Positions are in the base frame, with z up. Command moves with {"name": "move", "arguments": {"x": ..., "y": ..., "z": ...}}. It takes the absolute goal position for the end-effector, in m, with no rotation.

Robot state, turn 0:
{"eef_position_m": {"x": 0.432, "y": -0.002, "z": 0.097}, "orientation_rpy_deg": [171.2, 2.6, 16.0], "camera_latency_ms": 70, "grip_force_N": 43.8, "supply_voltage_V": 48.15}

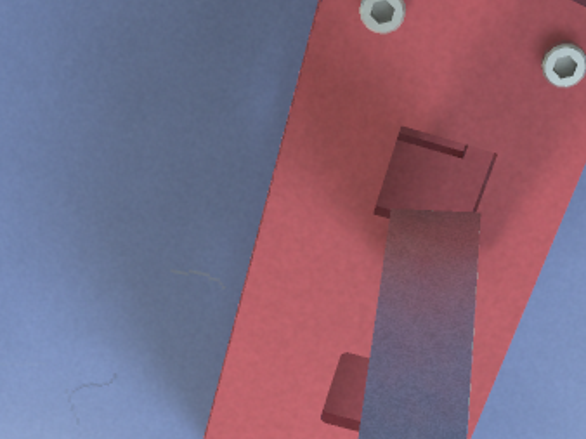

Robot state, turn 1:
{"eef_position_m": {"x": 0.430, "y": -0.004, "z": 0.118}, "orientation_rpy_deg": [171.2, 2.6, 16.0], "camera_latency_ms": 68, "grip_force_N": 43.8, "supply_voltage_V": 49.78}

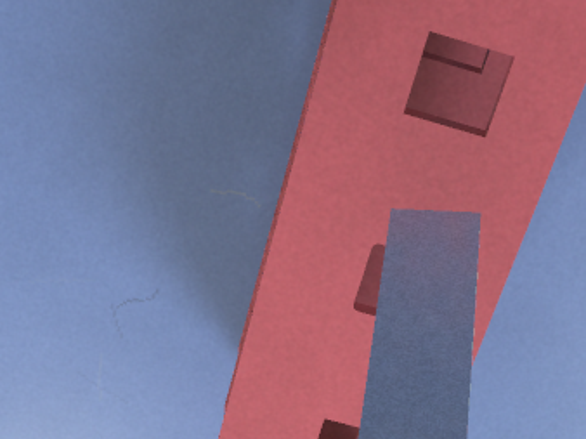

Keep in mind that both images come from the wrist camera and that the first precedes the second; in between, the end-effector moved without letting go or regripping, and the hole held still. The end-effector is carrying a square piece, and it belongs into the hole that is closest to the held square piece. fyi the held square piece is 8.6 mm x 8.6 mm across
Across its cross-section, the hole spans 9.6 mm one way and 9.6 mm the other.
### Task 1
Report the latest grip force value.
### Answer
43.8 N

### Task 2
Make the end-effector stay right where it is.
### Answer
{"name": "move", "arguments": {"x": 0.430, "y": -0.004, "z": 0.118}}

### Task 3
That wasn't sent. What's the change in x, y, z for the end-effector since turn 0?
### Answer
{"x": -0.002, "y": -0.002, "z": 0.021}
